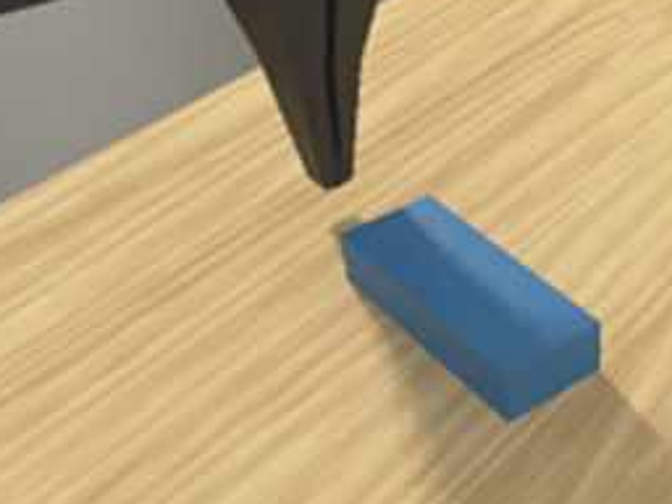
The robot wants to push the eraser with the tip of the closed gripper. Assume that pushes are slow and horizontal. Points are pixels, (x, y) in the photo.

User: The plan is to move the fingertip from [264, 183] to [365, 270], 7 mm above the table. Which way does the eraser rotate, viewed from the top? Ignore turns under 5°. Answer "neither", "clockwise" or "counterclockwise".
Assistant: counterclockwise
